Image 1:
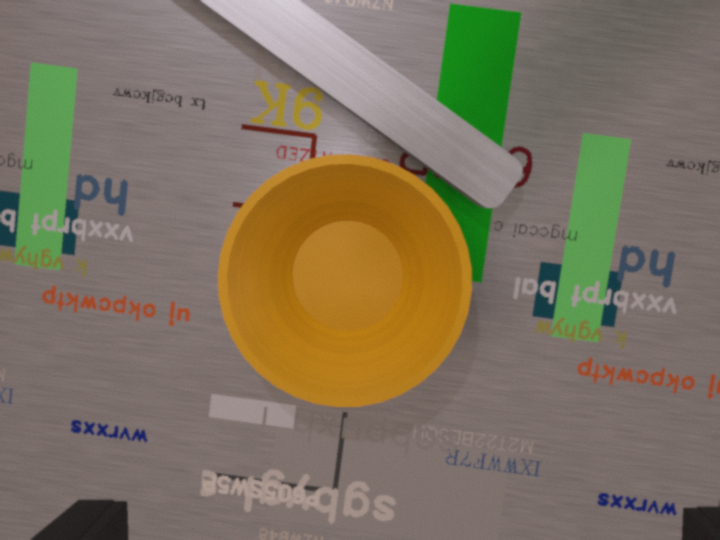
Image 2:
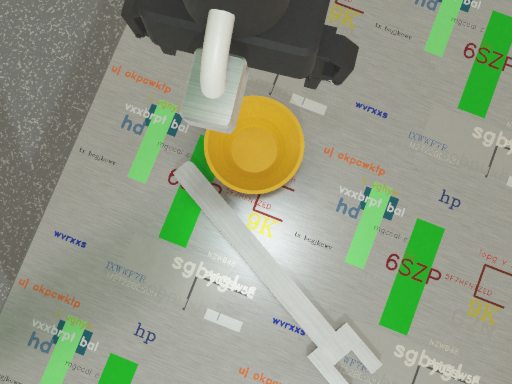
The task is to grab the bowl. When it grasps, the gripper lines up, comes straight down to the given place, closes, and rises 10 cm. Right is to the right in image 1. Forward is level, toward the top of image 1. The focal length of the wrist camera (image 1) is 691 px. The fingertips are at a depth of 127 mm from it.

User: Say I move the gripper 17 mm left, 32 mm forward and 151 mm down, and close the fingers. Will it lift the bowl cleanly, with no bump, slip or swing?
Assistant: Yes.

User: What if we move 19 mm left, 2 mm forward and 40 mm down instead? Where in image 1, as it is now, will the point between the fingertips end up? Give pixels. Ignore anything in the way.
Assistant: (320, 453)
